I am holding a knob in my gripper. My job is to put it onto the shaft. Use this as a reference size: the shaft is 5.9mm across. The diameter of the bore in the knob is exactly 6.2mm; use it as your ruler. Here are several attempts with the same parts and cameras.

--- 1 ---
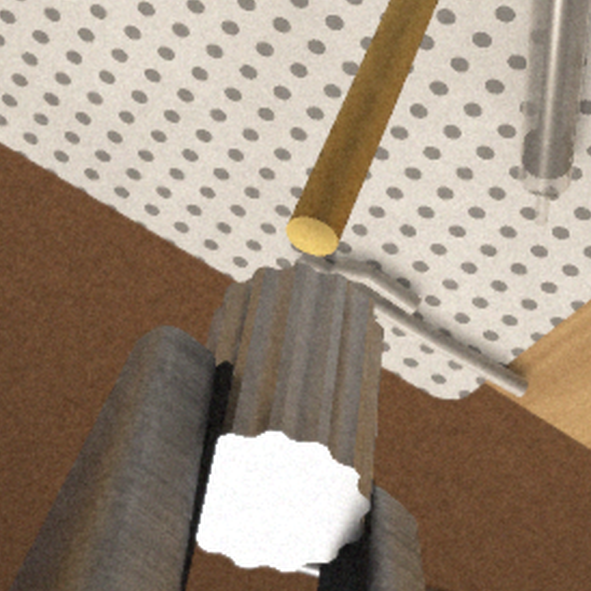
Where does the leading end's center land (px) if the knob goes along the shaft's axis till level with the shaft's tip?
(335, 241)

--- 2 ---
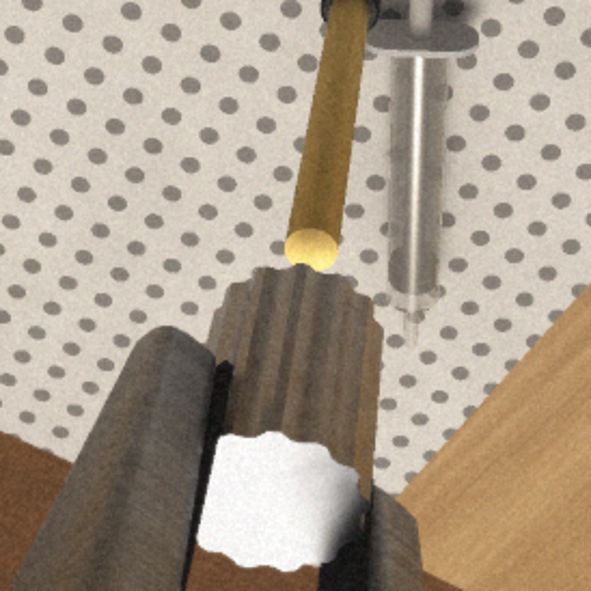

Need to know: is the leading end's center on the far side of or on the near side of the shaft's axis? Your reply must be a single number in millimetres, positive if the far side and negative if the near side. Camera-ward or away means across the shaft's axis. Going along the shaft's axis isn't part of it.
0.0

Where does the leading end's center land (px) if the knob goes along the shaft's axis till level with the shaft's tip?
(311, 250)

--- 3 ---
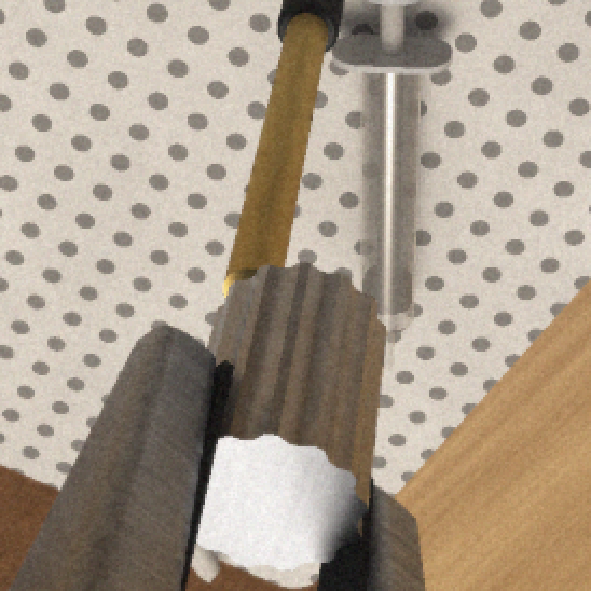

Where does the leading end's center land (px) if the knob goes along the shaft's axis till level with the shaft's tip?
(306, 296)

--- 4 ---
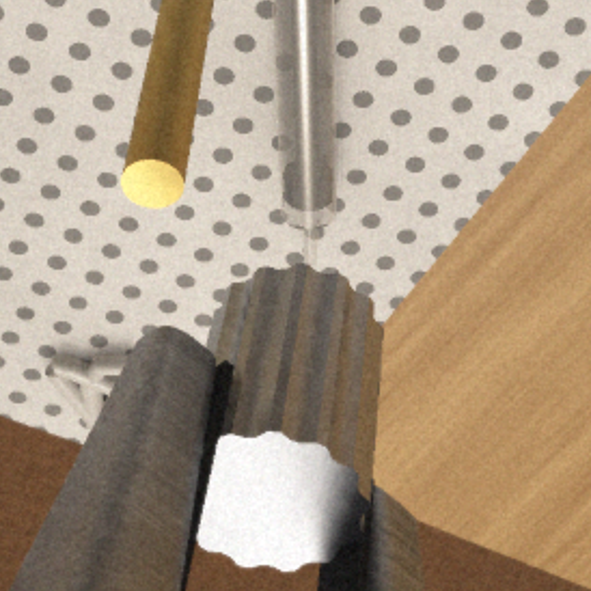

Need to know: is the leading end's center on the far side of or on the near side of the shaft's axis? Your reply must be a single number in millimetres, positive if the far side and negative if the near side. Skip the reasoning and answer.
14.8

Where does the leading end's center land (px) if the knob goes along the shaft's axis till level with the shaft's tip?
(298, 312)

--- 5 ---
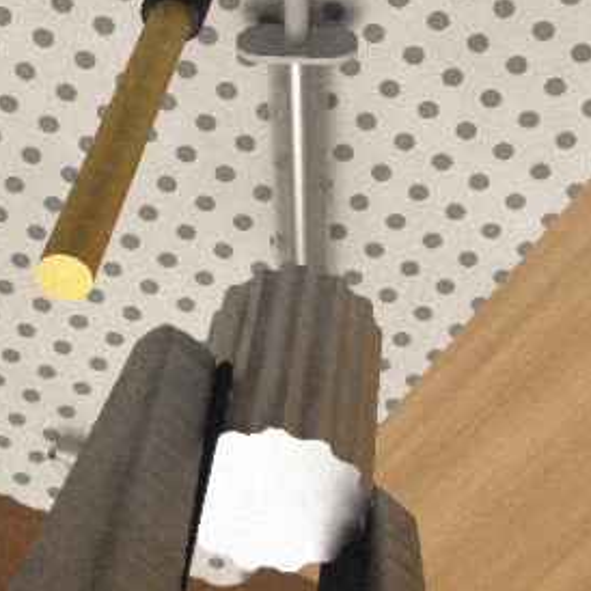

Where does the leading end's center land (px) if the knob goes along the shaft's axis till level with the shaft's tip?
(299, 318)

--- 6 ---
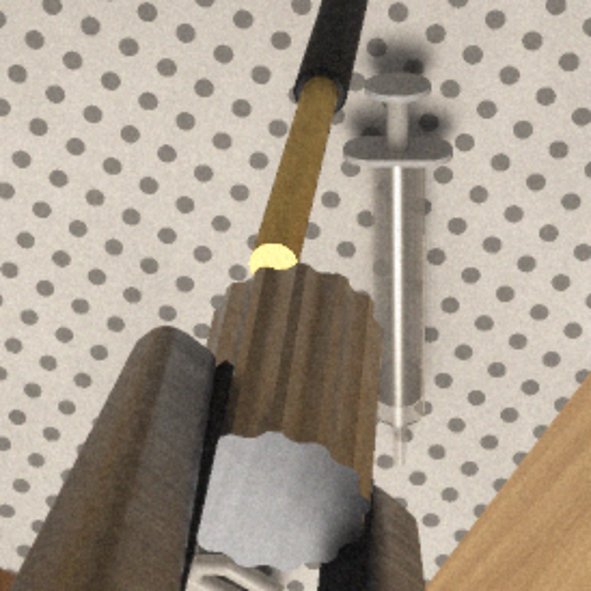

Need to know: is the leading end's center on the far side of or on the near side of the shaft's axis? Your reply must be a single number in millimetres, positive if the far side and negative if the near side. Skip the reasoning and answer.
-8.8

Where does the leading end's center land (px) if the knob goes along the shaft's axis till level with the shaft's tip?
(324, 210)

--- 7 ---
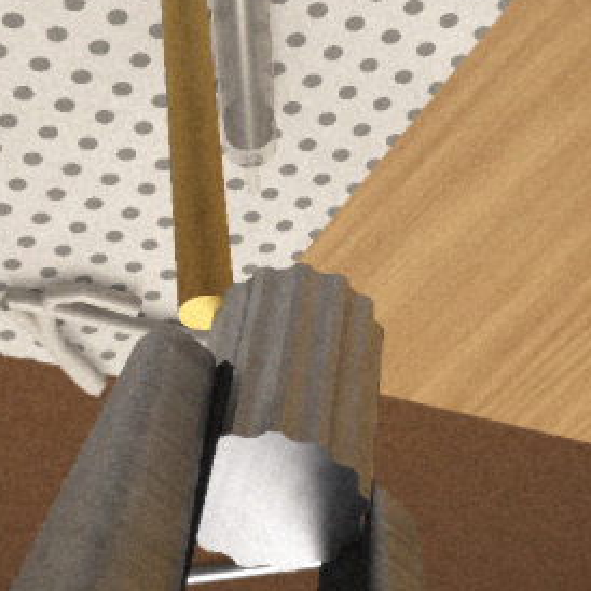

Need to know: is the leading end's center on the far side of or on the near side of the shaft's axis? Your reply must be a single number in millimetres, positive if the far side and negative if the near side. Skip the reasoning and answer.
-1.2

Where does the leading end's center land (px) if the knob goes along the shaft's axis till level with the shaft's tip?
(293, 295)

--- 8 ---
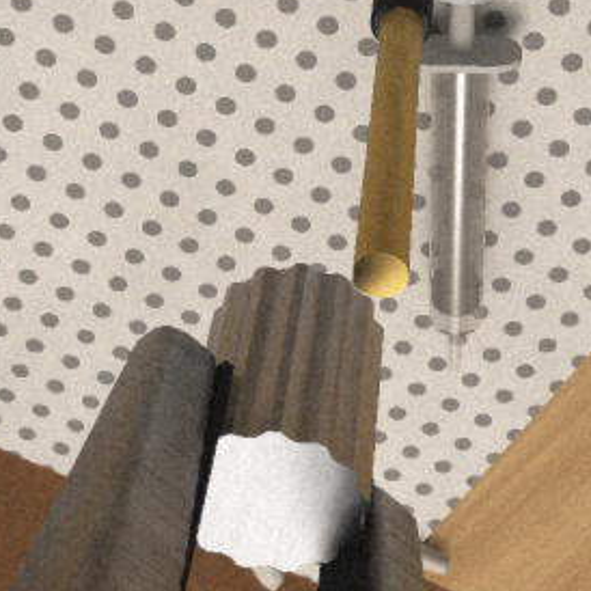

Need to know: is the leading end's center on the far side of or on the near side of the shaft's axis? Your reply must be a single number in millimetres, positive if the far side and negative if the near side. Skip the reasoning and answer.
2.9

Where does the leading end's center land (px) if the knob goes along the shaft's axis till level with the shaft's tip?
(304, 288)
